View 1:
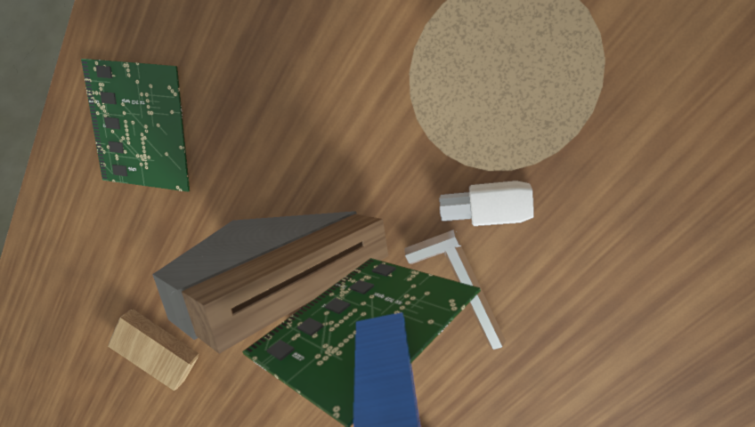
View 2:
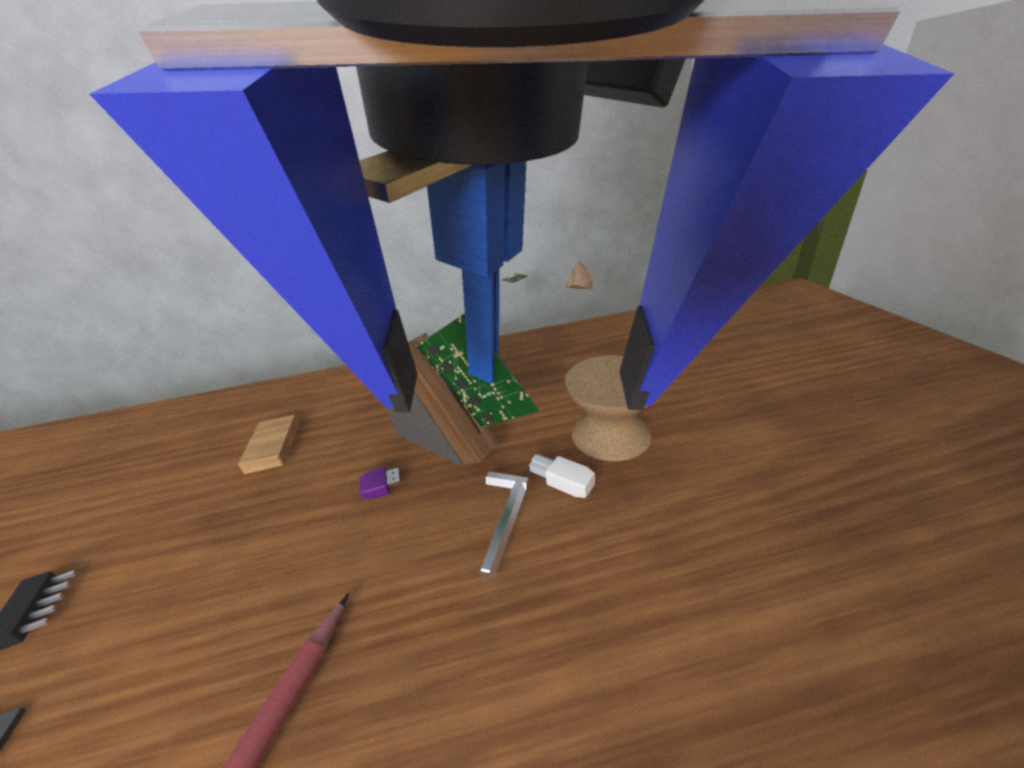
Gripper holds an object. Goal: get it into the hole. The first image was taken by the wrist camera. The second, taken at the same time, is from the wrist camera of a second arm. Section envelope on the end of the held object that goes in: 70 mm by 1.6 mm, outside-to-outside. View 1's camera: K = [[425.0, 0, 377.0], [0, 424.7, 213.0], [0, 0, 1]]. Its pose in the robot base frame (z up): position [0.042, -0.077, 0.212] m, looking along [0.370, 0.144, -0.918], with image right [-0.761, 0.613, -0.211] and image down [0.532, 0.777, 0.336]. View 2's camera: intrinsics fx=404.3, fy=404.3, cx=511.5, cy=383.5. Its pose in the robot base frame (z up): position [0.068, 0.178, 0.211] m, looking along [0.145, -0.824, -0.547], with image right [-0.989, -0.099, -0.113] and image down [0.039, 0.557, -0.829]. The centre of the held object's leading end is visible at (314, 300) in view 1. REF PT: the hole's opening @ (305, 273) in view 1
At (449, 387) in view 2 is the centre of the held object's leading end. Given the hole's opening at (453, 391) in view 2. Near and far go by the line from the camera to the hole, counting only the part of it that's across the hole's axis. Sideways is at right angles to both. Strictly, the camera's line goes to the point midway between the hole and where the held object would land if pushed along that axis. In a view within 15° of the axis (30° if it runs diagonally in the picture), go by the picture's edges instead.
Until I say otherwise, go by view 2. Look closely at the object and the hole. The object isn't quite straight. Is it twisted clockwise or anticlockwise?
anticlockwise

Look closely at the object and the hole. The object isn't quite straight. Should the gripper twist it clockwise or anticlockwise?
clockwise

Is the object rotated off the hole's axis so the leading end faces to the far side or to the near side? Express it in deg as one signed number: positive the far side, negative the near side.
0.0

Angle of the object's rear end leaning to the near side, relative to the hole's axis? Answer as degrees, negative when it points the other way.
0.0

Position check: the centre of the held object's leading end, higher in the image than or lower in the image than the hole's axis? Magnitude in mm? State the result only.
Higher, 4 mm

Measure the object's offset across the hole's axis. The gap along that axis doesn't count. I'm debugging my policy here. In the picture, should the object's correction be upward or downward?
Downward

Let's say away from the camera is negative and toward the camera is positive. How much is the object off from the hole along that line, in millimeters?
+8 mm
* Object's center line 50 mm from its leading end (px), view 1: (404, 338)
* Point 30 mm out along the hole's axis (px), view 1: (351, 290)
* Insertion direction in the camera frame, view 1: [-0.71, -0.12, 0.69]
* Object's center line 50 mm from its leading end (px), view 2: (494, 367)
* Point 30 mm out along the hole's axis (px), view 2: (477, 381)
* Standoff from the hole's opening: 11 mm
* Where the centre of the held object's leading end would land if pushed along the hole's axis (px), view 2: (441, 390)
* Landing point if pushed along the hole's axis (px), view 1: (299, 293)
